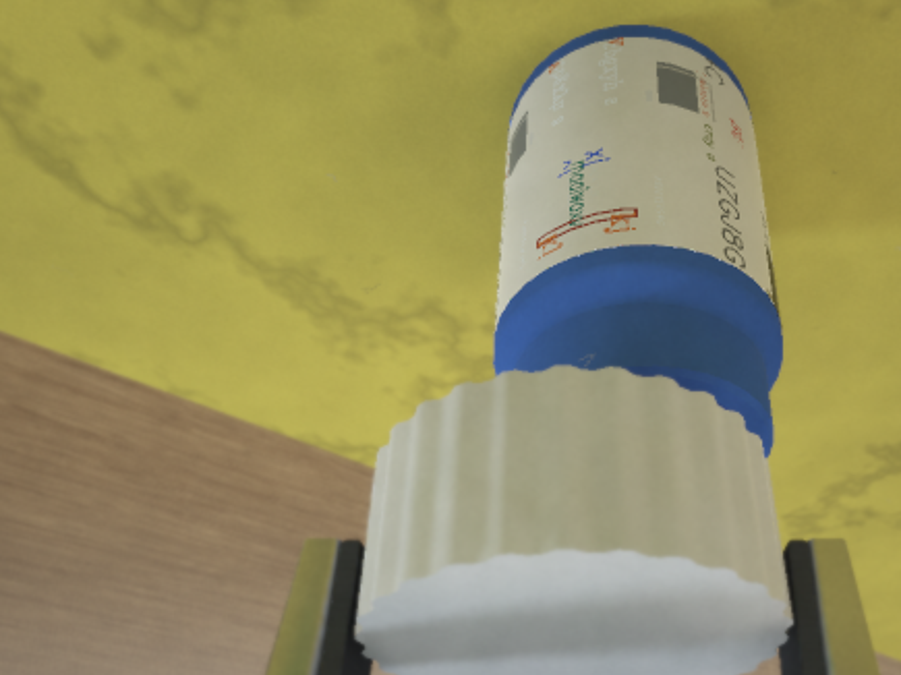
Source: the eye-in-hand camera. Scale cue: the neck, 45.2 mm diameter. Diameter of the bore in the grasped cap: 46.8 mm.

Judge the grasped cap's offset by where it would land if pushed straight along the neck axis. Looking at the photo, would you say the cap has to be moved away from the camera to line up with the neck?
Yes

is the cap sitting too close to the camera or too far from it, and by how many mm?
too close to the camera, 22.9 mm

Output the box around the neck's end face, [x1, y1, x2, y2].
[514, 374, 768, 515]

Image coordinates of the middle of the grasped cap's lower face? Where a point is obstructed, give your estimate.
(573, 493)

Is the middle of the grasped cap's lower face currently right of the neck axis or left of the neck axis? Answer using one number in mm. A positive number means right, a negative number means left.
-10.1

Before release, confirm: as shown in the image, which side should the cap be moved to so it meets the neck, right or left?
Right

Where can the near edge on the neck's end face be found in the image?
(644, 374)

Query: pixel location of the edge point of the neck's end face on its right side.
(767, 452)

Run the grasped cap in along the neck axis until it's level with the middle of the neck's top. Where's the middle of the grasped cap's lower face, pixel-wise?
(575, 370)

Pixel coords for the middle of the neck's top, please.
(640, 454)

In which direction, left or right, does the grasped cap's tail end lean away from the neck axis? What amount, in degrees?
1° right

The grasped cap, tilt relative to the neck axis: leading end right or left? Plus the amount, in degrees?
1° left
